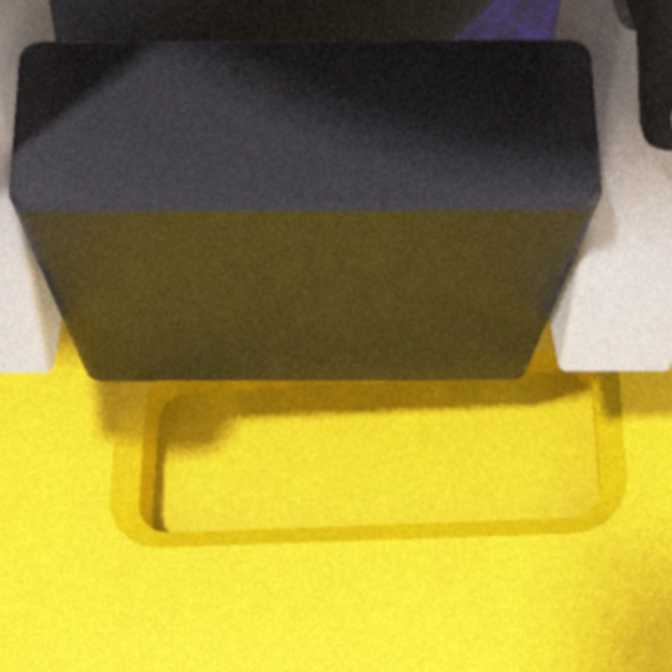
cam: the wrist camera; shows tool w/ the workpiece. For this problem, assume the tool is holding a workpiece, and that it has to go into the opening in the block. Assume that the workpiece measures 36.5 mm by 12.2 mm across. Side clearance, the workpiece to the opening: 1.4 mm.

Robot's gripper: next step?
Tilt the workpiece's tail end 8° left and 7° to the far side, pivoting on its leading end. Shift the workpiece 9.6 mm to the near side. Then guide it straight in.
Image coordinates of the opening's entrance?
[360, 433]
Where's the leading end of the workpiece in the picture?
[305, 314]
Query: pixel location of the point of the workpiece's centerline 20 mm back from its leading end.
[305, 200]
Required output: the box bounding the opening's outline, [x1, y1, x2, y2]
[129, 339, 604, 526]
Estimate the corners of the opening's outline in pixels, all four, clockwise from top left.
[141, 365], [592, 339], [604, 508], [129, 526]
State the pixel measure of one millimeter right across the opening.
11.9
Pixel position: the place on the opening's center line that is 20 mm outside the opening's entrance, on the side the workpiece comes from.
[323, 328]
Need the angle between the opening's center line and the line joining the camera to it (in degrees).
23
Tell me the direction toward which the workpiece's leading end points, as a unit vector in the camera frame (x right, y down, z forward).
[0.00, 0.32, 0.95]
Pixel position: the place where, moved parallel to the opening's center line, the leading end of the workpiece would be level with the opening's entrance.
[315, 341]
